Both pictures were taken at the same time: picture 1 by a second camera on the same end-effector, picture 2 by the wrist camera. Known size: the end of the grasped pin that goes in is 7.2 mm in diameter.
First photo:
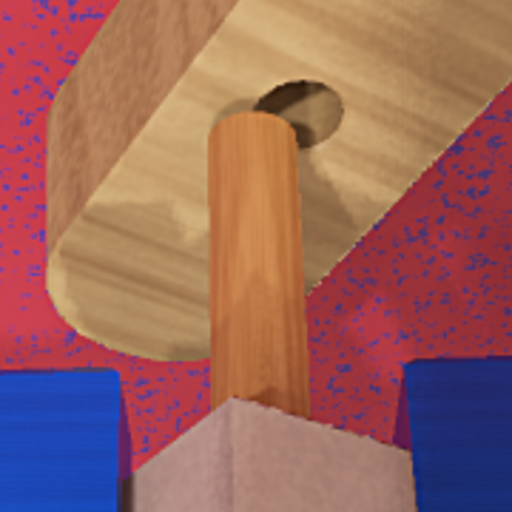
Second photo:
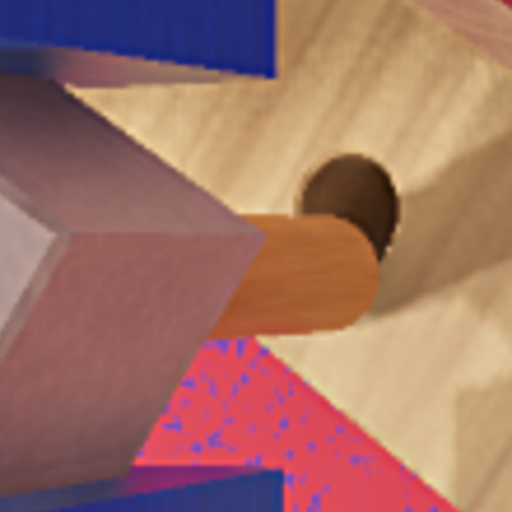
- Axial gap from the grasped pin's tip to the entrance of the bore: 2.2 mm
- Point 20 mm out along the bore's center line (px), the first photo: [330, 298]
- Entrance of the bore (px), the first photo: [299, 118]
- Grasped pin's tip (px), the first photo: [251, 140]
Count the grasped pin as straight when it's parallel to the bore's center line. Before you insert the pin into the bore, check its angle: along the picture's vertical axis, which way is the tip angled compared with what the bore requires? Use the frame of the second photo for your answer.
Up
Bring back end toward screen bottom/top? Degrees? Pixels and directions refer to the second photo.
Toward screen top, 3°
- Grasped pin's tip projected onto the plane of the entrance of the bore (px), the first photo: [249, 122]
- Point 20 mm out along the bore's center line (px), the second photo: [150, 182]
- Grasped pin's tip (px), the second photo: [325, 274]
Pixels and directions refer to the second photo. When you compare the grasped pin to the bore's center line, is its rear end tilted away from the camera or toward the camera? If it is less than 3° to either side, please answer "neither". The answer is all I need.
Toward
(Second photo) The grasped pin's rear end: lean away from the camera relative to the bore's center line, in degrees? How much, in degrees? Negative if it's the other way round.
-9
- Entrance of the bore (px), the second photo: [345, 211]
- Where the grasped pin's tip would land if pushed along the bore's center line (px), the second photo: [345, 276]
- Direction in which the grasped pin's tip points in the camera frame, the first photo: [-0.02, -0.84, 0.54]
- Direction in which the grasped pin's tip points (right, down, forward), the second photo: [0.38, -0.01, 0.93]
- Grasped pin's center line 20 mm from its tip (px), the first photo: [259, 352]
